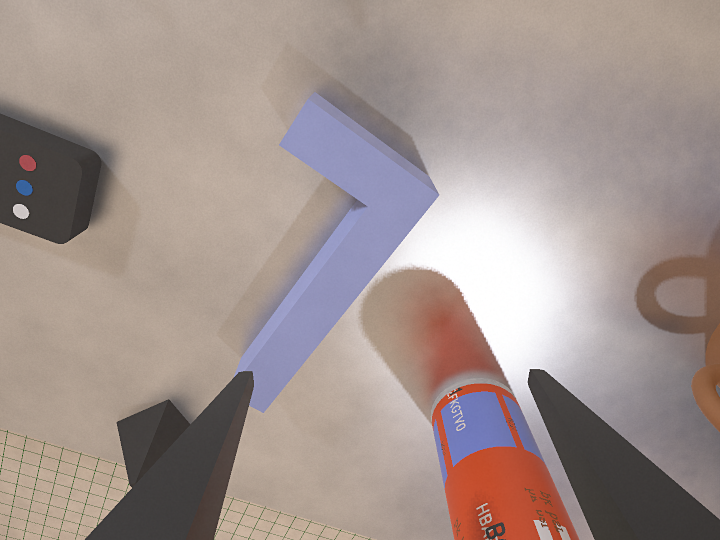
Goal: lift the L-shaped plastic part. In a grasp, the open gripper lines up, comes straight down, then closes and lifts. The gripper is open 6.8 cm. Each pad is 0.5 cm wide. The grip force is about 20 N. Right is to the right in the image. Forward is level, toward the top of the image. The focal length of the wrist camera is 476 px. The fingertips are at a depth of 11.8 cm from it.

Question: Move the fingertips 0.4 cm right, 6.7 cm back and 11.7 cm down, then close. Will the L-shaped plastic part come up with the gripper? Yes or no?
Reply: No
